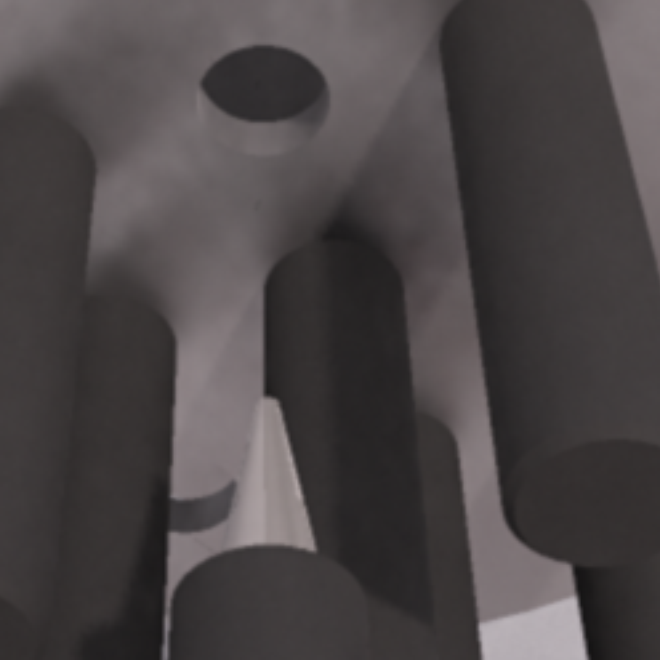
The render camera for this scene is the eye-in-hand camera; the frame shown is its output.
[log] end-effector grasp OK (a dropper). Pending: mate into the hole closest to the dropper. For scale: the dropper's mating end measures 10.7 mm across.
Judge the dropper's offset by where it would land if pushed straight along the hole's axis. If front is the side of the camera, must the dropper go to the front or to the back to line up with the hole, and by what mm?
To the front, 6 mm.
